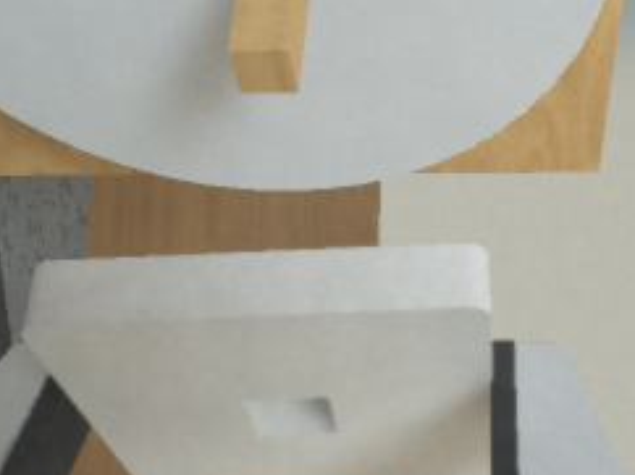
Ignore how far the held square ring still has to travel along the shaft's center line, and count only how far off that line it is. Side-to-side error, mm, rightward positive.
7.2 mm
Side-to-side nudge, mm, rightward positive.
-7.2 mm
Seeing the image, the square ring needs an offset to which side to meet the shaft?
The left
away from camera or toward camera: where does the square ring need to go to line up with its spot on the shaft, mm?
away from camera, 2.7 mm
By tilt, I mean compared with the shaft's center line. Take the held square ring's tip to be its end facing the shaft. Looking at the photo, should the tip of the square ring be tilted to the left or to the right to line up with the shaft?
To the right.
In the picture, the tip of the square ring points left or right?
left
